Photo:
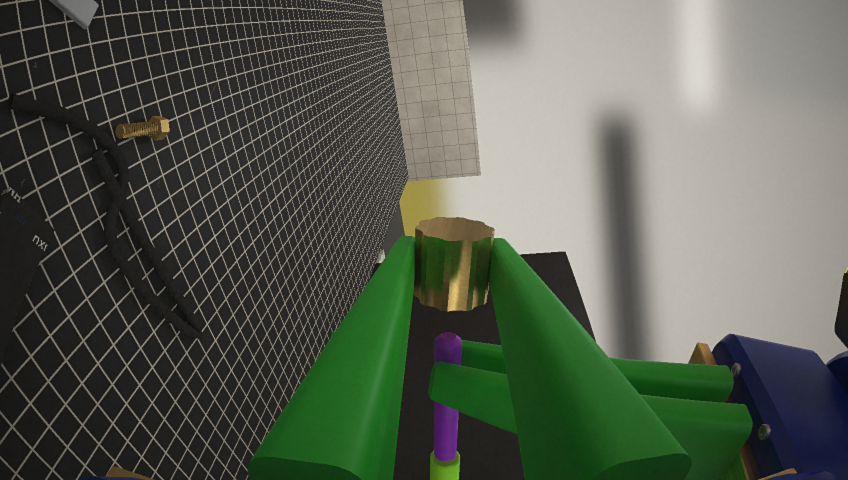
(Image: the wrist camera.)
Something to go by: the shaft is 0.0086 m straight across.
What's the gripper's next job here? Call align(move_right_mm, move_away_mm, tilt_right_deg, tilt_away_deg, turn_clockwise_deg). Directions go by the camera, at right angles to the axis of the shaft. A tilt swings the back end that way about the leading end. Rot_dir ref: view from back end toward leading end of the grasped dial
align(-0.5, -6.1, -3, 0, 0)

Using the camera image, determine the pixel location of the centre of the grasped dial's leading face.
[450, 293]

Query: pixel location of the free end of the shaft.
[448, 336]

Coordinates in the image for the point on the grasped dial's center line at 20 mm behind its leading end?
[455, 233]

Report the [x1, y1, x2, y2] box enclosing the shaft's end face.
[440, 332, 456, 340]

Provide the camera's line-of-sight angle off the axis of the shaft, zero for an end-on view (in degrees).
58°

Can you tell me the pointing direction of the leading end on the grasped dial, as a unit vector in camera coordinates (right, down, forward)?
[-0.04, 0.94, 0.34]

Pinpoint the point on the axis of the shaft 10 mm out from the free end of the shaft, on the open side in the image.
[448, 308]

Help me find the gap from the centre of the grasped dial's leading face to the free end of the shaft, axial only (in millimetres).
12 mm

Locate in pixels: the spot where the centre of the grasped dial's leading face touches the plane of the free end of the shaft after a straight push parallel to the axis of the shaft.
[449, 326]

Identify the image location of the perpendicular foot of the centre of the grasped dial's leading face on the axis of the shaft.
[448, 302]
